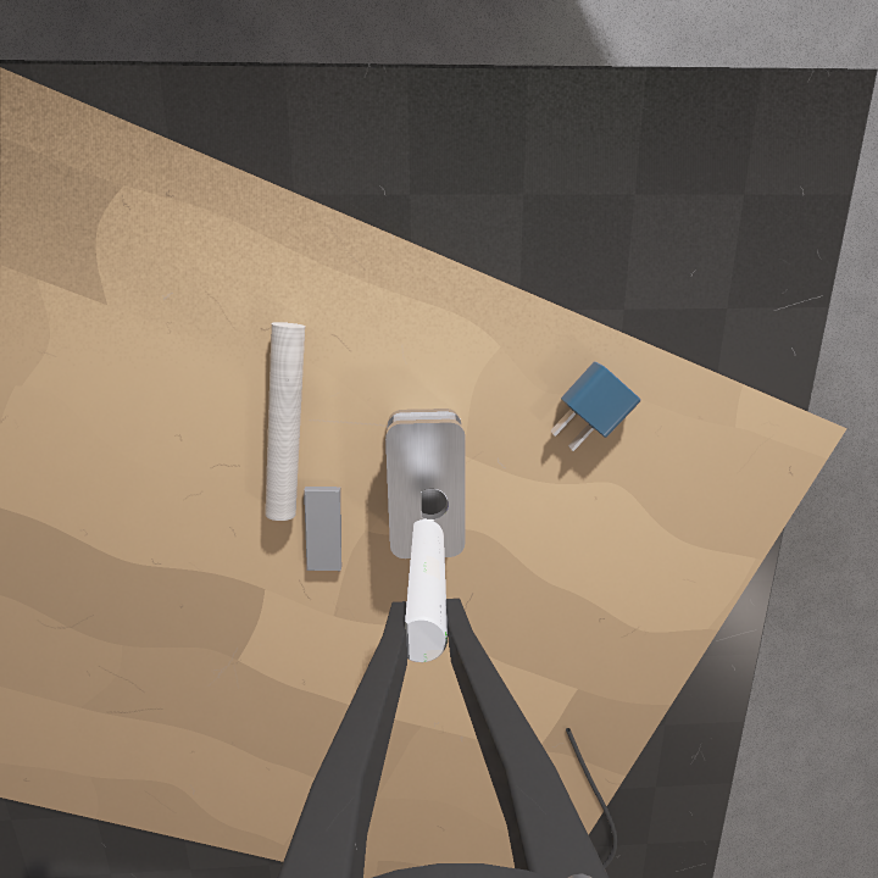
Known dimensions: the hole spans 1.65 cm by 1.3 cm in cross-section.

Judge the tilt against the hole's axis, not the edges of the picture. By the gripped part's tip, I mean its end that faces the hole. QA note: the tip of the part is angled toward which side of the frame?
Right
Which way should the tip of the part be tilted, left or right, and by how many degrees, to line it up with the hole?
Left, 2 degrees
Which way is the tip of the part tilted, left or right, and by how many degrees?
Right, 2 degrees
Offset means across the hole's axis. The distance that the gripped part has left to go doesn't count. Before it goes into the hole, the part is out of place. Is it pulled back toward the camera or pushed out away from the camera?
Pushed out
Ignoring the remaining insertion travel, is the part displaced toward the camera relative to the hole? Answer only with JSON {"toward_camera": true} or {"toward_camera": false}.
{"toward_camera": false}
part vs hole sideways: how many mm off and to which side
3.8 mm, left
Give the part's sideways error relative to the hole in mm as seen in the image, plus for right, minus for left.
-3.8 mm
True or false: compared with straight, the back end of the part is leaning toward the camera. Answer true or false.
true
